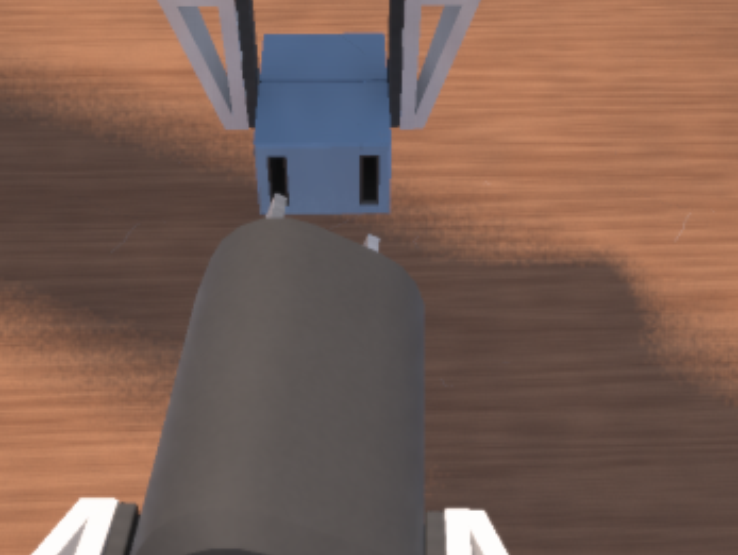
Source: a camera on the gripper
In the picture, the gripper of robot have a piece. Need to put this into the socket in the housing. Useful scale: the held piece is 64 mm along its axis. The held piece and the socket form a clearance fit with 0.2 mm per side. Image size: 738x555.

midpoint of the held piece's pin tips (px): [318, 234]
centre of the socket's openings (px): [323, 181]
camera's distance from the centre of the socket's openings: 15.0 cm
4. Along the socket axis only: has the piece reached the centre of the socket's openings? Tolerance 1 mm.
no
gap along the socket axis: 15 mm
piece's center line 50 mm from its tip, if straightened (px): [314, 532]
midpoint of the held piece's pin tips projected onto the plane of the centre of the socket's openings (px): [319, 169]
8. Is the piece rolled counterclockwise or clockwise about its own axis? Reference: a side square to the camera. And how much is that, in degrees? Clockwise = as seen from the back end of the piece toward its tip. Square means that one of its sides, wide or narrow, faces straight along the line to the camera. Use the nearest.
clockwise, 16 deg
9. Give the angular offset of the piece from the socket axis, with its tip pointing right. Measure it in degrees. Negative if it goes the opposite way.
+3
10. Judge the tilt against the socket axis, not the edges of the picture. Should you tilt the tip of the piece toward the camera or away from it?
toward
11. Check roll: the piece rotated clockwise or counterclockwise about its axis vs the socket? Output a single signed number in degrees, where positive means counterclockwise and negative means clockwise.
-24
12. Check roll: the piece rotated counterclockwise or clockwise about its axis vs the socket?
clockwise
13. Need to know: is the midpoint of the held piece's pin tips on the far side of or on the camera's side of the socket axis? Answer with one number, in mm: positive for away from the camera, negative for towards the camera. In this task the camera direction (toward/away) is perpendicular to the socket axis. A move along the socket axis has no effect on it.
-2
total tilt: 4 deg
